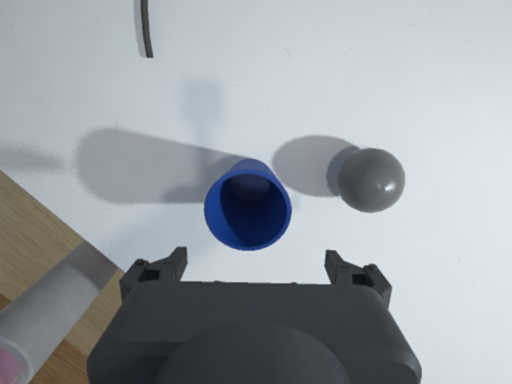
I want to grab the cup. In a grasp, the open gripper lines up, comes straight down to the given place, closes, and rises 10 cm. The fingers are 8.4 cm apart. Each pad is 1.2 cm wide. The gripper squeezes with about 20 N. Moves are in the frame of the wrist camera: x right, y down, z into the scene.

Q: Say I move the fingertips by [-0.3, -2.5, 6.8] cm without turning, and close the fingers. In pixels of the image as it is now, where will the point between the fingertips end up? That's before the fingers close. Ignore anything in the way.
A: [252, 209]

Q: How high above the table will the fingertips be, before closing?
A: 7.2 cm

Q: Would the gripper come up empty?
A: No.

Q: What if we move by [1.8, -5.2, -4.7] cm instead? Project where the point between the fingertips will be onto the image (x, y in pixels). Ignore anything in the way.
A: [295, 164]

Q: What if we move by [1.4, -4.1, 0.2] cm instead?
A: [278, 189]
